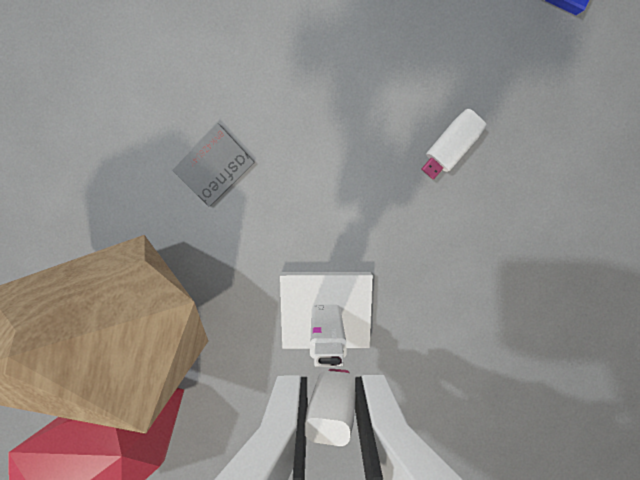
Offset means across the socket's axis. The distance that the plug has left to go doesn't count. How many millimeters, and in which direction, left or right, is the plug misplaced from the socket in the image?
3.4 mm, right
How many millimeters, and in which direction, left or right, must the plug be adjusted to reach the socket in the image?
3.4 mm, left
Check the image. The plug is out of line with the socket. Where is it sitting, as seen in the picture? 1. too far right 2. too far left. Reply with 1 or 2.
1
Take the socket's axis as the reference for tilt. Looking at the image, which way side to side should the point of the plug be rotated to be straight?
Left
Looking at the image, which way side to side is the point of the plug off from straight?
Right
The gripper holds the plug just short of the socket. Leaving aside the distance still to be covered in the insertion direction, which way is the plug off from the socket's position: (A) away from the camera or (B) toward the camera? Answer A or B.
A
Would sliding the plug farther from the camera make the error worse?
Yes
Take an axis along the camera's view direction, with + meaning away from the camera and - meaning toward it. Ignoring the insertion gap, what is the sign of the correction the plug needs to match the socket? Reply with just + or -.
-
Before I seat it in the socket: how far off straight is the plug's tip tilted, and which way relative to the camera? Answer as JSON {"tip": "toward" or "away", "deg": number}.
{"tip": "away", "deg": 12}
